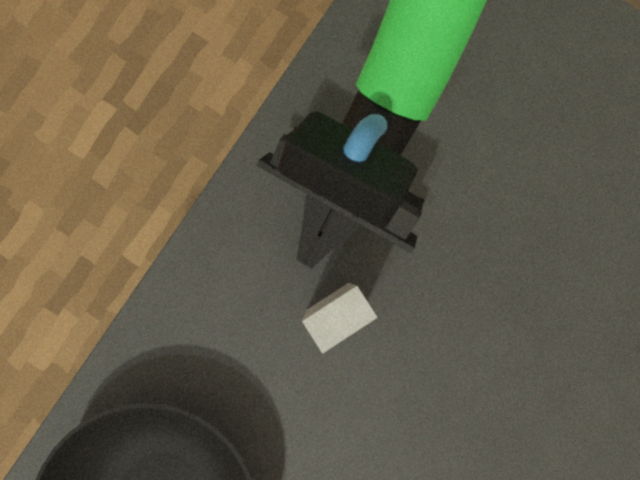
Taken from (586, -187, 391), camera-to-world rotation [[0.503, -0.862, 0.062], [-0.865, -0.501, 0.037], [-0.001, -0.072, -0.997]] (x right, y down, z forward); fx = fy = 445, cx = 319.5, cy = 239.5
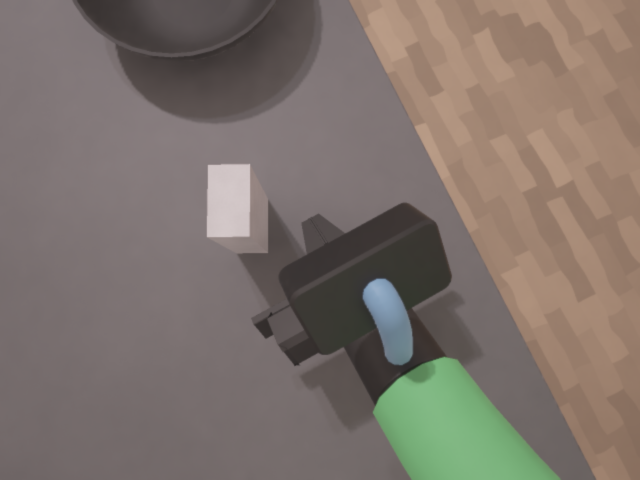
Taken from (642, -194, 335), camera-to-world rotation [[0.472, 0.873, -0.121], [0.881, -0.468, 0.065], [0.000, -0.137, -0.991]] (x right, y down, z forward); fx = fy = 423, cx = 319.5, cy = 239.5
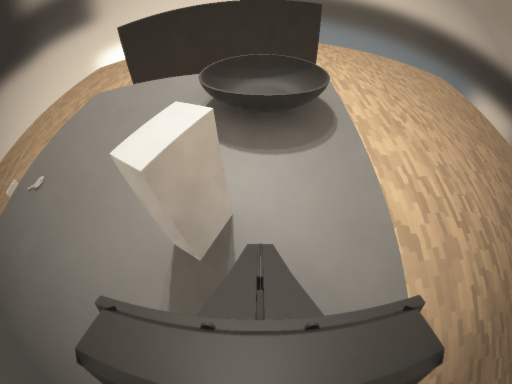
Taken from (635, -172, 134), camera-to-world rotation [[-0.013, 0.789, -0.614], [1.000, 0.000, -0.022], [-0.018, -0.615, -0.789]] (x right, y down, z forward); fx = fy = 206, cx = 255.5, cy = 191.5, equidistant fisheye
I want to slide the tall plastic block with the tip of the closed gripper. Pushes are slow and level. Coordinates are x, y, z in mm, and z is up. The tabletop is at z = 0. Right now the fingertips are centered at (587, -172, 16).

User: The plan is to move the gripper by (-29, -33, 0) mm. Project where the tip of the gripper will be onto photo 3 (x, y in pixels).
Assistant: (212, 210)

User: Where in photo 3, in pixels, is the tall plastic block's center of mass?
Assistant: (186, 192)

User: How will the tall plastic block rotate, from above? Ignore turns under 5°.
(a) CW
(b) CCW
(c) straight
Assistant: b
